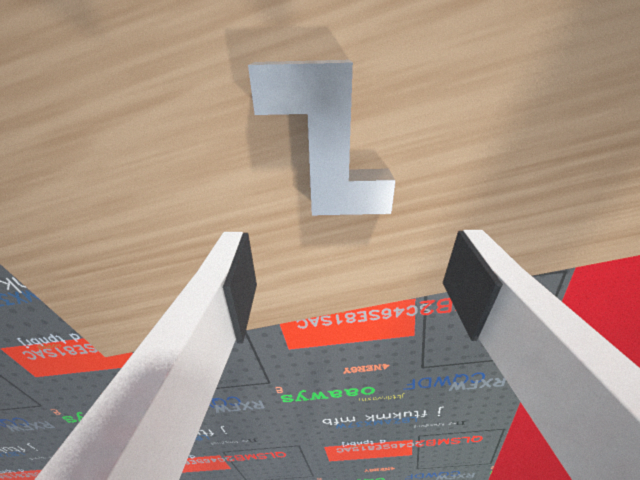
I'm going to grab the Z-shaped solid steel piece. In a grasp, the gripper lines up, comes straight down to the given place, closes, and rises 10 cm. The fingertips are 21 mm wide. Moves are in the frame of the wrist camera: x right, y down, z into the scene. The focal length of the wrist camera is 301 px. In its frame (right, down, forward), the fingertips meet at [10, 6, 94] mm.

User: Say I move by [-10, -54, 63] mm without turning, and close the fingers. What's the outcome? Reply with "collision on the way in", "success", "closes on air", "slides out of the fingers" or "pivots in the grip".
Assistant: success

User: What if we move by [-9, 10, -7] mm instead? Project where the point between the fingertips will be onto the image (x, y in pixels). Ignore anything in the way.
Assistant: [322, 294]

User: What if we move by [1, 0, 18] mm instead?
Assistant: [348, 255]

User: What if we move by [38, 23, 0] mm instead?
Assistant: [473, 331]

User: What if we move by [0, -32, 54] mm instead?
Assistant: [339, 186]

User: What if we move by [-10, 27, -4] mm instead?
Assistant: [317, 351]
